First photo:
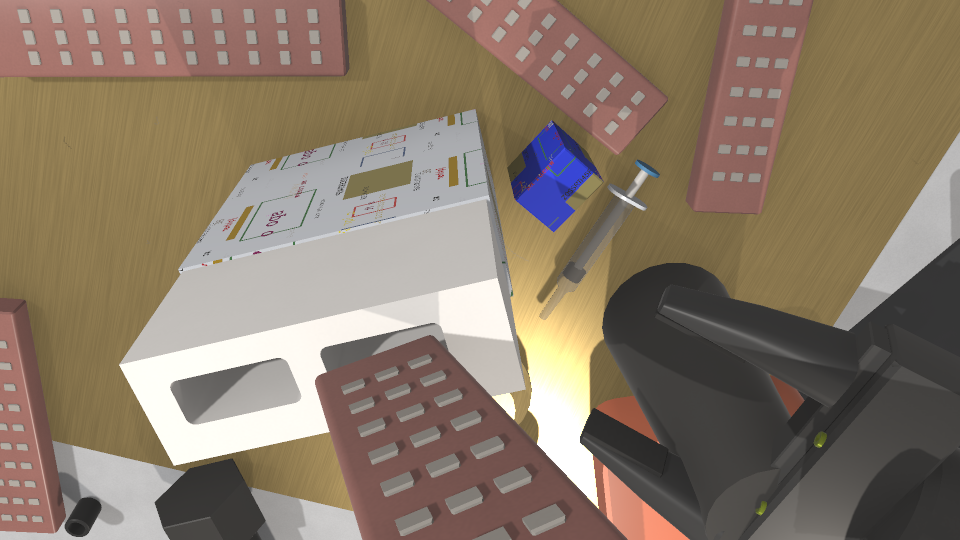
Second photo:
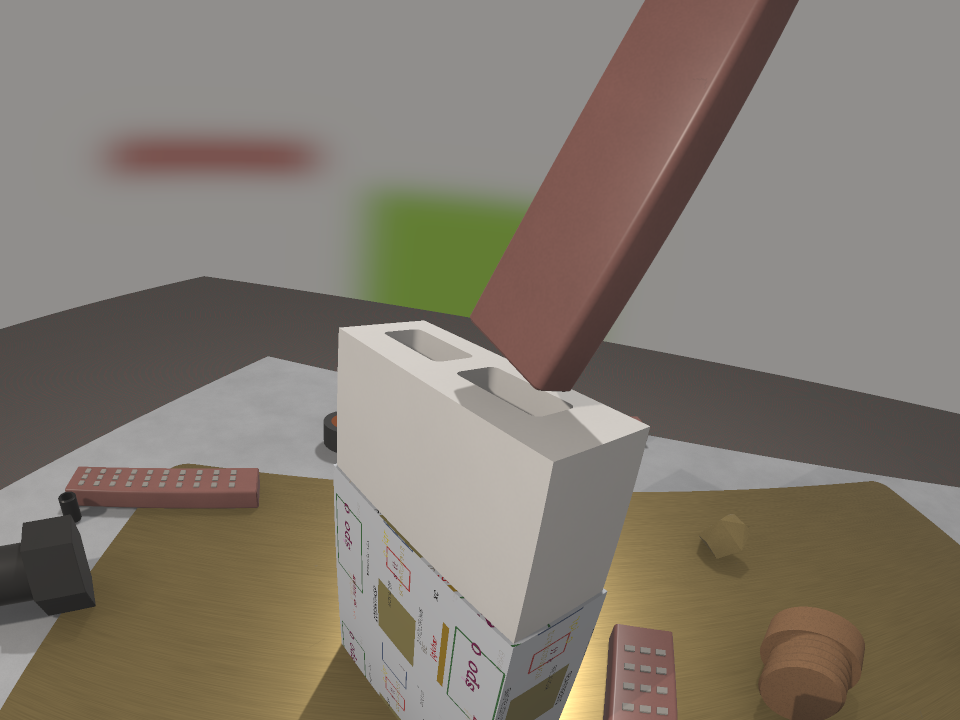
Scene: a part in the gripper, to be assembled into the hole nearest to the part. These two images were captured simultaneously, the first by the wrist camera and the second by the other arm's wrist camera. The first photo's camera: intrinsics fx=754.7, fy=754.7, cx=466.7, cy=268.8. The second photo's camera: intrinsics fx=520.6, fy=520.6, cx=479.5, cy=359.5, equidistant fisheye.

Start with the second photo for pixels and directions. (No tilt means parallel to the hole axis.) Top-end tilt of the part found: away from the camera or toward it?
The top end is tilted 5.2° toward the camera.

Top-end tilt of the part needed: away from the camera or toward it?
The top end needs tilting 5.2° away from the camera.

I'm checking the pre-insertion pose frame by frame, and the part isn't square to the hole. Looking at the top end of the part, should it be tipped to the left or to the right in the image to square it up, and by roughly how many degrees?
To the left, about 21.2°

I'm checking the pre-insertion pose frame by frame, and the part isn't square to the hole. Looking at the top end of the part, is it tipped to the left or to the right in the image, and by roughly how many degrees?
To the right, about 21.2°

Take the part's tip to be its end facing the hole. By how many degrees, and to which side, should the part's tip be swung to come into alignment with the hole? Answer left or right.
21.2 degrees, right
